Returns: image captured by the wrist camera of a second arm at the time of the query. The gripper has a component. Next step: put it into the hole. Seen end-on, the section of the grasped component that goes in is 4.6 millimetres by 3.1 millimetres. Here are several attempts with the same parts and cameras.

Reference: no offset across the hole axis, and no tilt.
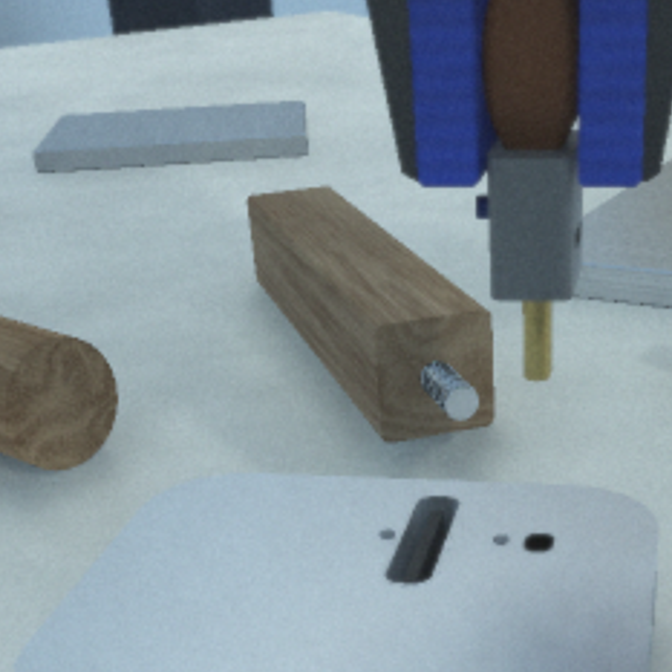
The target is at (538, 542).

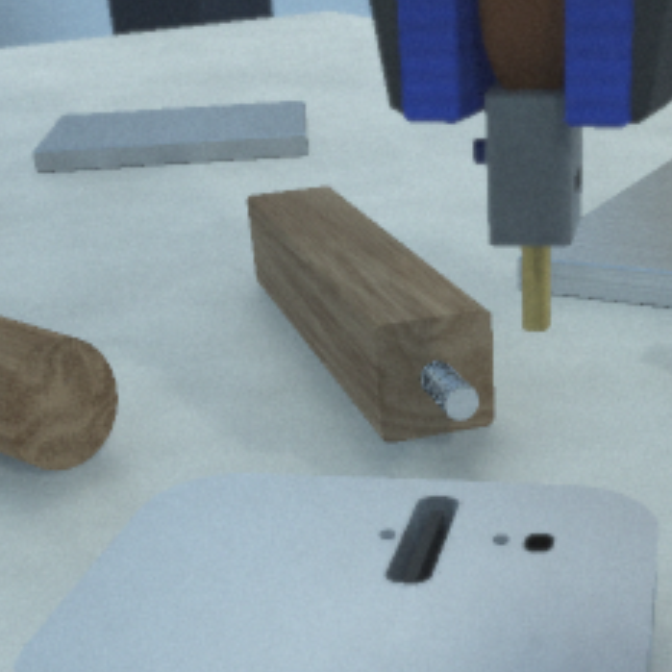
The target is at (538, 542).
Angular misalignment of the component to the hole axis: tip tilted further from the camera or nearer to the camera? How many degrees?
0 degrees

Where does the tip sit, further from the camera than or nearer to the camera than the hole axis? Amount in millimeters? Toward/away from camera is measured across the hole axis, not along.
0 mm

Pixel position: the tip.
(536, 325)

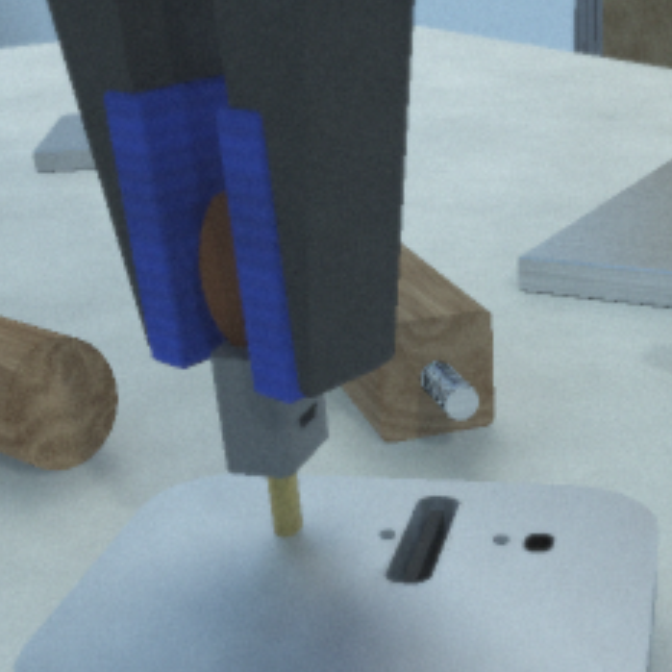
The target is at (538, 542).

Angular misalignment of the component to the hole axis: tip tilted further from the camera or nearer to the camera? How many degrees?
0 degrees

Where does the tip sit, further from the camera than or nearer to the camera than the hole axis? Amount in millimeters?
8 mm further

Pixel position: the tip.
(288, 529)

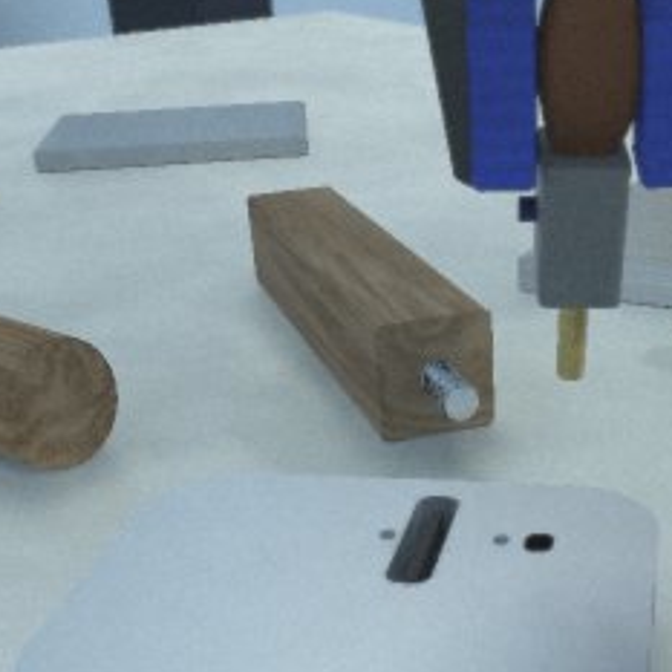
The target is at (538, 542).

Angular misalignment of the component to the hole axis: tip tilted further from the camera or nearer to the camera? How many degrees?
6 degrees further

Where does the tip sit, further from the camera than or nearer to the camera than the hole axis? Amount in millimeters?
0 mm

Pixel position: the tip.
(570, 371)

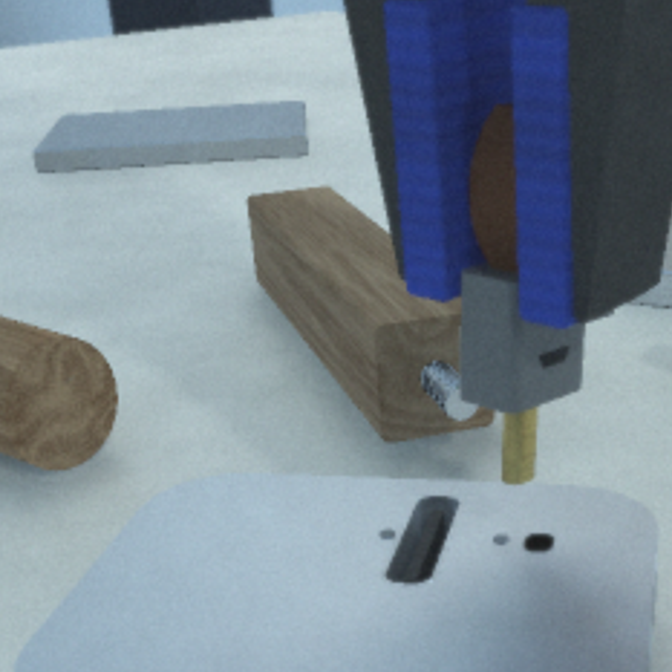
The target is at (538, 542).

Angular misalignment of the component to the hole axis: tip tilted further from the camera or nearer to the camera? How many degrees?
4 degrees nearer

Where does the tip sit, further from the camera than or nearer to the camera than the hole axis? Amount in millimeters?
0 mm

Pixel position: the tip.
(517, 479)

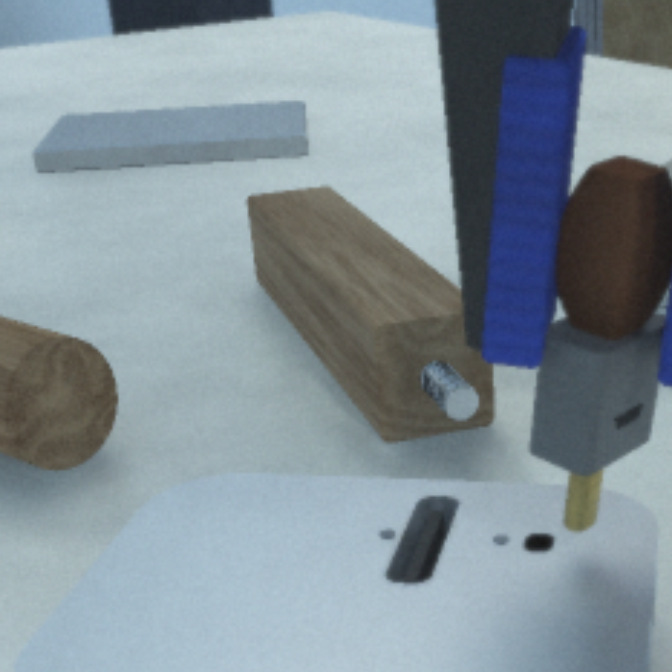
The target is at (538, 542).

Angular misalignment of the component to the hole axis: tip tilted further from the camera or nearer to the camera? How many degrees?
4 degrees further

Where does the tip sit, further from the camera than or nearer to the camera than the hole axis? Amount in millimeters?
3 mm nearer

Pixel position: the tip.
(579, 523)

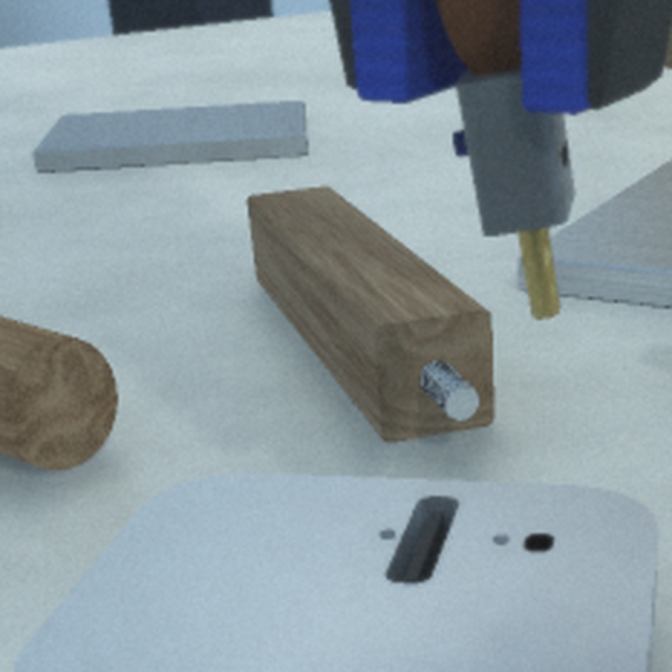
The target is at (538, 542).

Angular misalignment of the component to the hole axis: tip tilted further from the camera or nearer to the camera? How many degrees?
1 degree nearer

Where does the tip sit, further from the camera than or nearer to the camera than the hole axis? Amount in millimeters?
3 mm nearer

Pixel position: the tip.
(546, 312)

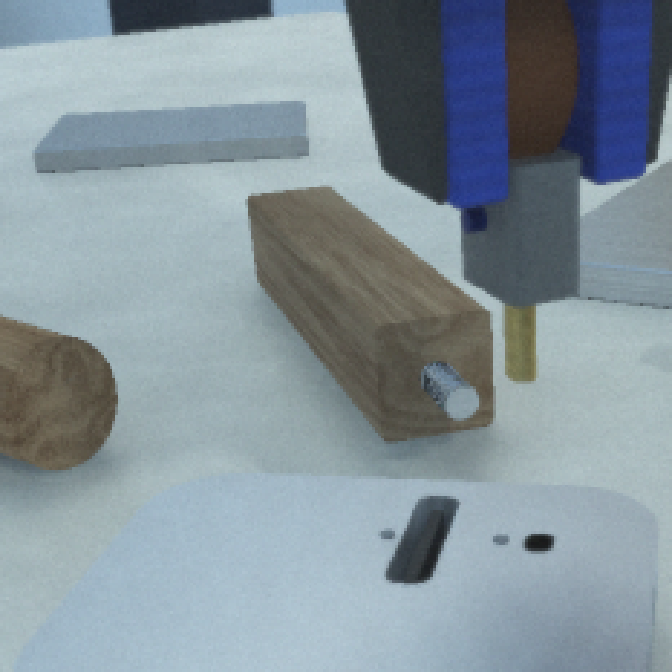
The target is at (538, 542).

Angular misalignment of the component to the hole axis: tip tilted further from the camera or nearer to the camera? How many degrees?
0 degrees

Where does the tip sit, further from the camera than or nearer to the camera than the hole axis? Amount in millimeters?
3 mm further

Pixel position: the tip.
(520, 376)
